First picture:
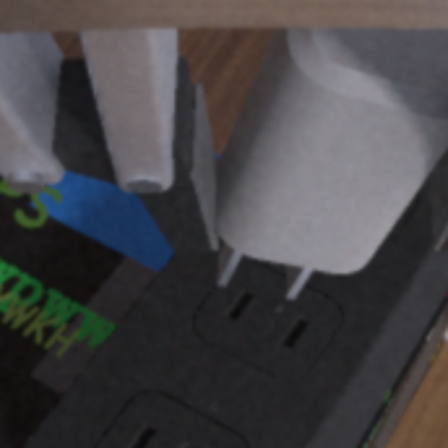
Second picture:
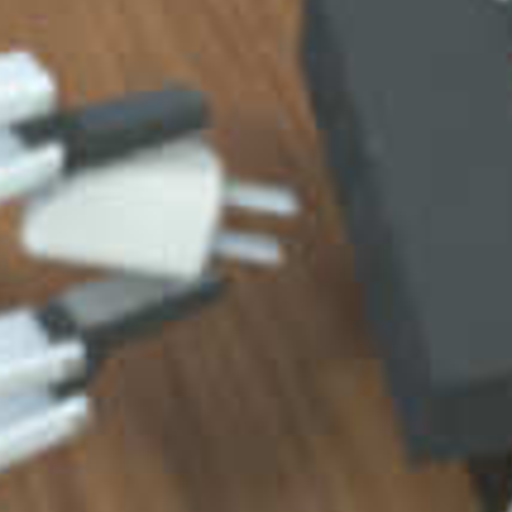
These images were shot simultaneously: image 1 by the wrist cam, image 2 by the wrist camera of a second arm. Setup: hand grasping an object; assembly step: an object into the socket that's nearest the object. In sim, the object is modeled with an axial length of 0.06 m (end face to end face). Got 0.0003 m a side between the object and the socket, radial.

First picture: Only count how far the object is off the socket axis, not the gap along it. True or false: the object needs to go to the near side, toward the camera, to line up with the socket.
False
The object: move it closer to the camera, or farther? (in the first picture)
Farther
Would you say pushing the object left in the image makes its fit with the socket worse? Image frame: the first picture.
Yes
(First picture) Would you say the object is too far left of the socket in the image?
Yes
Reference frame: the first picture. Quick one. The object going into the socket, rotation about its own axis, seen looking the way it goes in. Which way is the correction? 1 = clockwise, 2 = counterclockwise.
1
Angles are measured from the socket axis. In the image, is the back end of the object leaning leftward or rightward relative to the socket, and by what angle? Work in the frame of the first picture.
Rightward, 19°
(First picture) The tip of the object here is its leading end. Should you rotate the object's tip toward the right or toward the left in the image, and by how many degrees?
Toward the right, 19°
